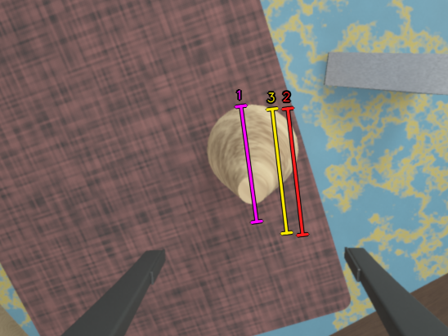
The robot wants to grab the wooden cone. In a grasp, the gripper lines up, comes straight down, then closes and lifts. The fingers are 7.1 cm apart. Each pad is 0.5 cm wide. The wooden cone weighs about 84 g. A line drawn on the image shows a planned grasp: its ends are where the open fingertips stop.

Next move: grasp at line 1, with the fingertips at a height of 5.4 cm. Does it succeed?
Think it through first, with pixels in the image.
Open fingertips: (240, 106) and (256, 221)
Way in: clear.
The fingers overlap it by 3.6 cm from their tips.
Width at the pads: 3.5 cm
Once gripped, the pads press on it about 15° from head-on.
Weight: about 84 g
Center of mass: (252, 159), 0.2 cm horizontally from the middle of where it's gripped
The pads can hold that.
Answer: Yes.
